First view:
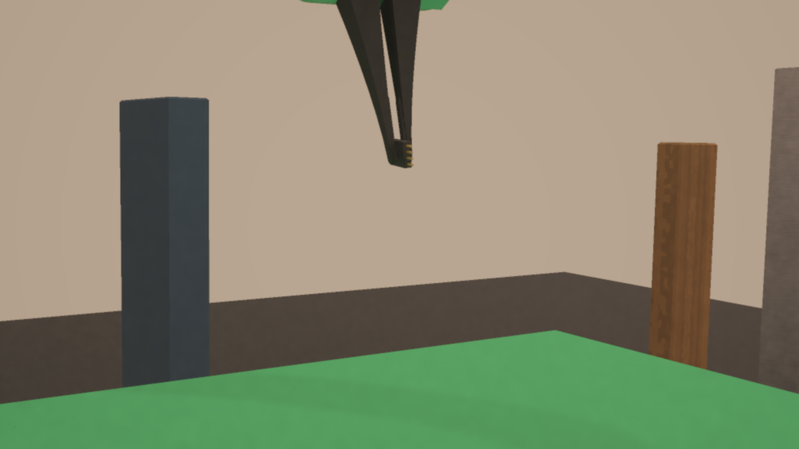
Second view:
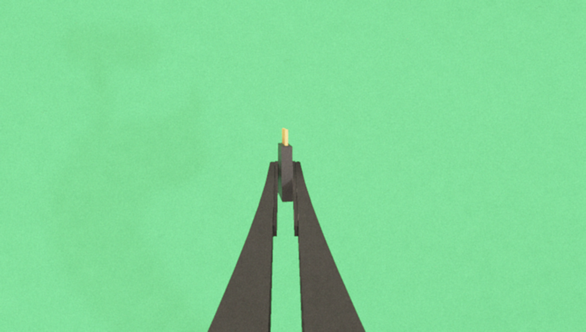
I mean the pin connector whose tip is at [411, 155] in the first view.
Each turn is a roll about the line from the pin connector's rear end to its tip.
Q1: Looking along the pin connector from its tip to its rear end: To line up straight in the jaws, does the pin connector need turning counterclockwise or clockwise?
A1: Clockwise

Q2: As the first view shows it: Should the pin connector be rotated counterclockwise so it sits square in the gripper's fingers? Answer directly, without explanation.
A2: No
